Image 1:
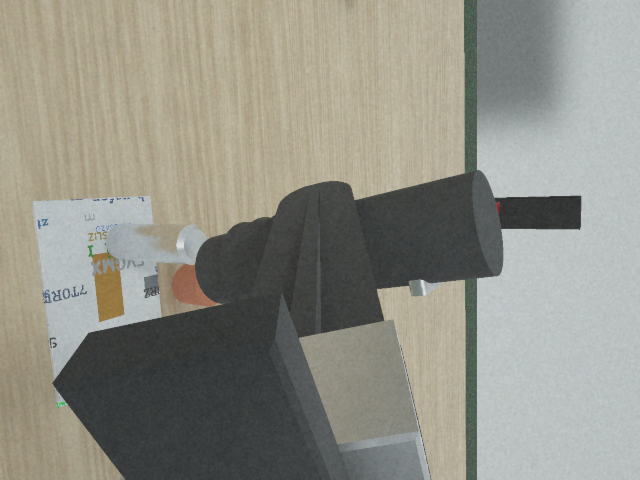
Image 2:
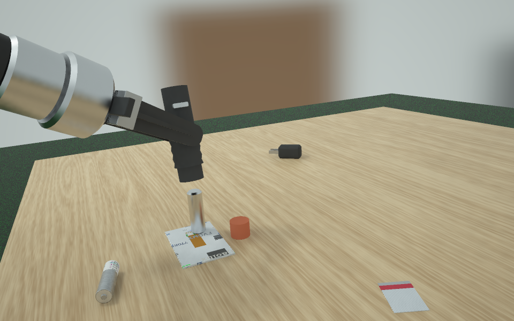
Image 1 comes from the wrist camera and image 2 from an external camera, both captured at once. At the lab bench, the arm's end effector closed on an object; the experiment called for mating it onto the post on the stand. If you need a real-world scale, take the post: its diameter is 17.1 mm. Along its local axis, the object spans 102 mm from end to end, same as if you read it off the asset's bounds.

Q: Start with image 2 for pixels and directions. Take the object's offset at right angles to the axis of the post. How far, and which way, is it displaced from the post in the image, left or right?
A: 1 mm left
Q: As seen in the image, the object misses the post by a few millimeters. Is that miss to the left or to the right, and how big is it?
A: To the left, 1 mm
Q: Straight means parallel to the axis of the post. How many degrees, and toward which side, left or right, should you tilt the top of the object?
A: 4 degrees, right
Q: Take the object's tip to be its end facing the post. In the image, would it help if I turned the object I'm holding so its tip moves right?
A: No
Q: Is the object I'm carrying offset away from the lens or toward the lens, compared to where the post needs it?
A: It's offset toward the lens.
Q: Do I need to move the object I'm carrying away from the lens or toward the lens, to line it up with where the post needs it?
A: I need to move it away from the lens.
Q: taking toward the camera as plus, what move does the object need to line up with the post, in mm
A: -9 mm
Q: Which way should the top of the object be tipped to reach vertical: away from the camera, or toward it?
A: toward
